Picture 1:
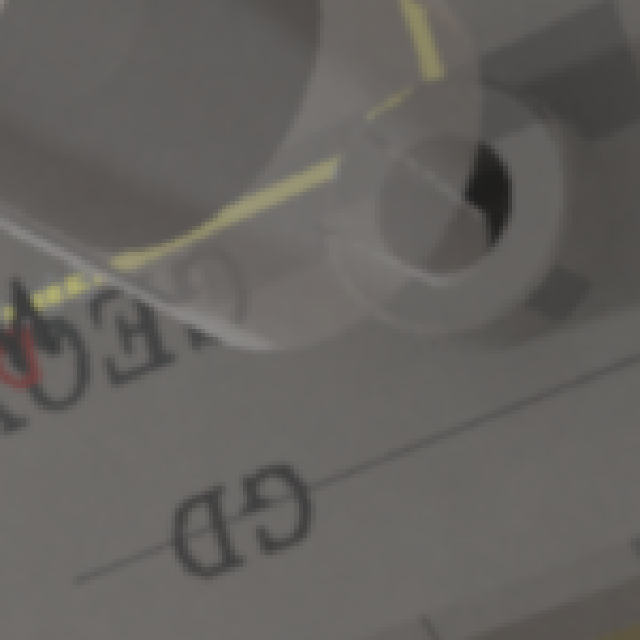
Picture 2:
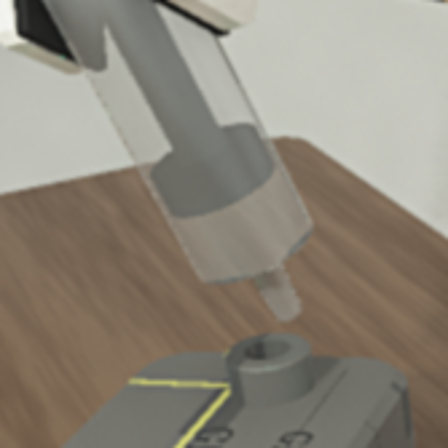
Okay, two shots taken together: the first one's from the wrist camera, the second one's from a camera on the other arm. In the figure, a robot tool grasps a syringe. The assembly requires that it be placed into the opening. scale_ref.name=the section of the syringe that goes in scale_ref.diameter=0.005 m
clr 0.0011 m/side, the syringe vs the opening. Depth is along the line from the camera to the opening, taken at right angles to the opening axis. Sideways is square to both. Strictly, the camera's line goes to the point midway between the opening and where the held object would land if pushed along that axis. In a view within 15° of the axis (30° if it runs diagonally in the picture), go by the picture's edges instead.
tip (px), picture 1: (453, 246)
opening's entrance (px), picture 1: (444, 203)
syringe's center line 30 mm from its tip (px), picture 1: (57, 10)
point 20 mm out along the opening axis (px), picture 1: (282, 123)
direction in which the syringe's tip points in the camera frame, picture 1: [0.71, 0.23, 0.66]
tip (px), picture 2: (290, 314)
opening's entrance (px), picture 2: (267, 349)
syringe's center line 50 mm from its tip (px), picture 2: (130, 15)
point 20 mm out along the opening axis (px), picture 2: (246, 228)
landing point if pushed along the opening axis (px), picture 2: (295, 346)
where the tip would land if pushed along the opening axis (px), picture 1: (493, 265)
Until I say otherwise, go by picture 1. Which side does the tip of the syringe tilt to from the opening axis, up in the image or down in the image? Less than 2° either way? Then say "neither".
down
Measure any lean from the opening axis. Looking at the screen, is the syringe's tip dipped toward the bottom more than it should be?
Yes
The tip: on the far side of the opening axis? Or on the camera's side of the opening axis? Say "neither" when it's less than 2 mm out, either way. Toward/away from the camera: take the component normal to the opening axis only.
camera's side
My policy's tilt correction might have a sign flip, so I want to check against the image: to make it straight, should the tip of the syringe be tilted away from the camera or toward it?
The tip should be tilted away from the camera.
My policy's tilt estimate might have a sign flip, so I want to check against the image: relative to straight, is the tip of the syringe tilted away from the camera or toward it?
The tip is tilted toward the camera.
